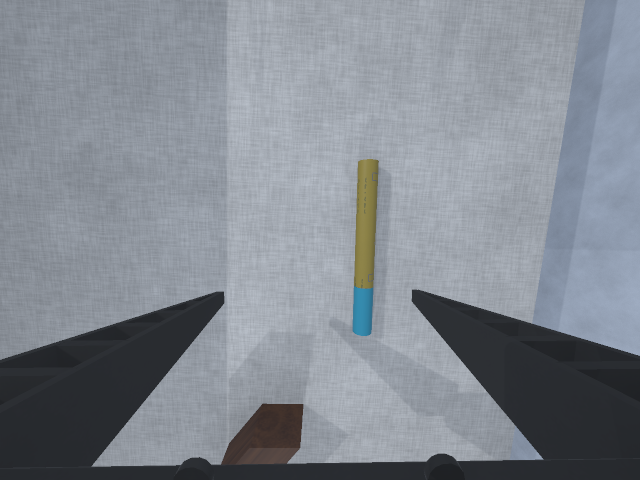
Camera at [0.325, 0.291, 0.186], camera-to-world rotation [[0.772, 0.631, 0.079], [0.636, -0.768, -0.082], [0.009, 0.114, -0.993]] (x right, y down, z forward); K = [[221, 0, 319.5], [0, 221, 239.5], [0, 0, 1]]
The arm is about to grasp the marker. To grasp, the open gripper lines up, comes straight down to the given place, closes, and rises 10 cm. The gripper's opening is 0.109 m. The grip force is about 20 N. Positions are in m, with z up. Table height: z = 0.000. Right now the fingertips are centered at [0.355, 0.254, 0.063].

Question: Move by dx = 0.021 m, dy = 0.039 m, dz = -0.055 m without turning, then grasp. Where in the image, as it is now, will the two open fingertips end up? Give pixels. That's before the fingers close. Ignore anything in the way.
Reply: [301, 252] and [433, 251]

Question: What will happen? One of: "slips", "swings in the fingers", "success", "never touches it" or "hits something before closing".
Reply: success
